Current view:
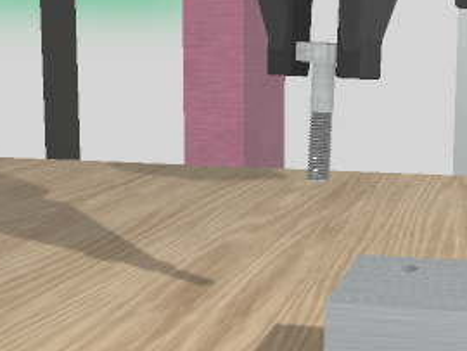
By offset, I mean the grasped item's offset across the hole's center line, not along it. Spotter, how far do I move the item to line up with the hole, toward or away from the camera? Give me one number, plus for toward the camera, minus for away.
+35 mm

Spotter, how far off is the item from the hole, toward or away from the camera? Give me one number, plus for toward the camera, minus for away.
-35 mm

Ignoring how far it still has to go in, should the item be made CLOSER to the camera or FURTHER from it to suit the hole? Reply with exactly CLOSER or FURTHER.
CLOSER

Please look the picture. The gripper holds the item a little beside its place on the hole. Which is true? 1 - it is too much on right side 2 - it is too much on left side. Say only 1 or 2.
2

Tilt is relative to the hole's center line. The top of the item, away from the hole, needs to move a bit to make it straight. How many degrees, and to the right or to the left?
2° to the left

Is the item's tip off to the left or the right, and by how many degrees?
The left, 2°

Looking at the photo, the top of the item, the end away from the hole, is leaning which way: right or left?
right
